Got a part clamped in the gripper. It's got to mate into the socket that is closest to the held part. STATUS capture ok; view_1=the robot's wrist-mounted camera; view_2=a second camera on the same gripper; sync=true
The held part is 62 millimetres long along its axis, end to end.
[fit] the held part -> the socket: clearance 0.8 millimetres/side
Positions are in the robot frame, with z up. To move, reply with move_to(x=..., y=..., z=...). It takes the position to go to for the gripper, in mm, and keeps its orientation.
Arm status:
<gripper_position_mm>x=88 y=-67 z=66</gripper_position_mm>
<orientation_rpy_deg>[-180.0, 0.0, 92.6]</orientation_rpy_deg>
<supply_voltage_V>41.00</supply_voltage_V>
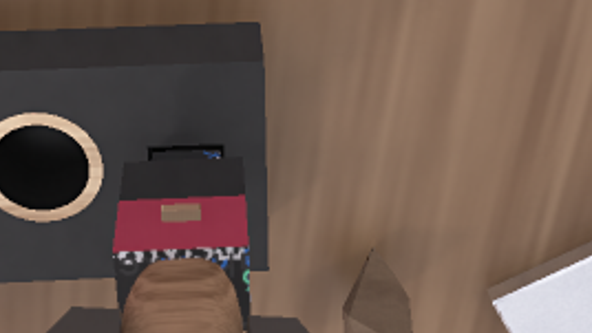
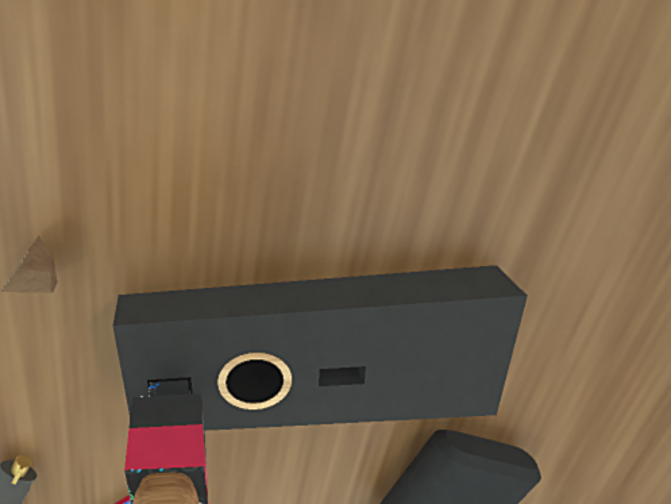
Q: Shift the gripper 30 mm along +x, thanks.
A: move_to(x=118, y=-67, z=66)
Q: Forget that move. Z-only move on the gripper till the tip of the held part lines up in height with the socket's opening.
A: move_to(x=88, y=-67, z=66)
